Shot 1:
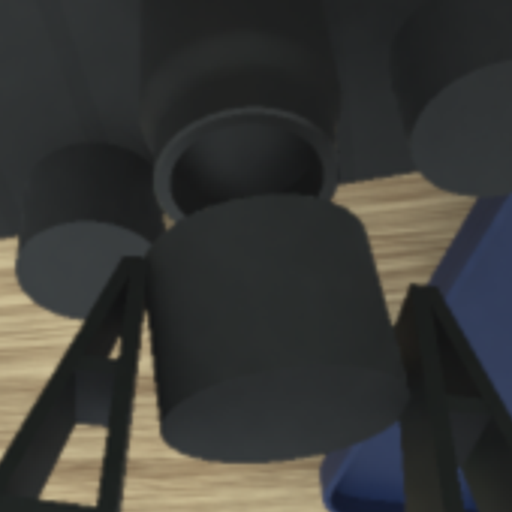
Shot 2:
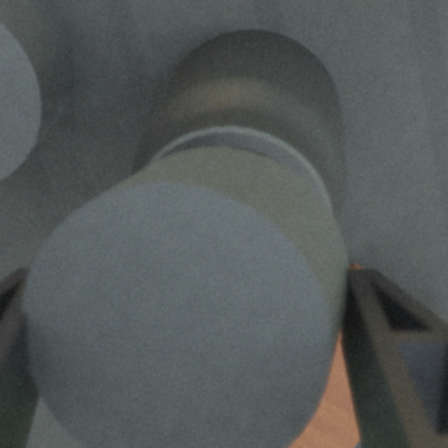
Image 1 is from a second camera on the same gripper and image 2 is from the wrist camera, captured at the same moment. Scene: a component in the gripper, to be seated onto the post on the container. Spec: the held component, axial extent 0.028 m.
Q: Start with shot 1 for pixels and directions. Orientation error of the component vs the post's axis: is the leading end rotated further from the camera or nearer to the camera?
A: Nearer
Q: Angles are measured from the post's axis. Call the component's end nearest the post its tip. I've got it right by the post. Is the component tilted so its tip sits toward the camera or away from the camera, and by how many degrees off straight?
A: Tip toward the camera, 11°
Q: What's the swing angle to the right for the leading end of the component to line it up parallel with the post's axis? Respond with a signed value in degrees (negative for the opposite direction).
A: 4
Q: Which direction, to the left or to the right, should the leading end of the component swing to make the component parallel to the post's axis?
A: Right
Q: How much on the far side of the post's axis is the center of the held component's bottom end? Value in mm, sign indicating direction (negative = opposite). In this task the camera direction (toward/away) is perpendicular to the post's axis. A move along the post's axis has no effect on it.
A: 0
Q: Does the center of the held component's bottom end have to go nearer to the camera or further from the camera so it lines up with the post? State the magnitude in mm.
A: 0 mm
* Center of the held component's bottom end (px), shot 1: [253, 259]
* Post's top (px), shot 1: [246, 182]
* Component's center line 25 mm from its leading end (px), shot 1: [280, 399]
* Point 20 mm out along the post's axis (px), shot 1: [254, 267]
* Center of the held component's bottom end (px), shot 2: [219, 275]
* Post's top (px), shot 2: [229, 227]
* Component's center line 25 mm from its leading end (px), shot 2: [177, 332]
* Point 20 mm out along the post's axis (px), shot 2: [217, 283]
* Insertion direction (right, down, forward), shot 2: [0.12, -0.46, 0.88]
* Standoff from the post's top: 18 mm
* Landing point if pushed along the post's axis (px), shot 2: [229, 226]
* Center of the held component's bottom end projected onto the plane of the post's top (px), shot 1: [246, 183]
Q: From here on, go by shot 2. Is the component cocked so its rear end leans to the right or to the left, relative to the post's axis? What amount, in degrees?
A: Left, 8°
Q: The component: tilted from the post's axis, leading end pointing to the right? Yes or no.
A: Yes
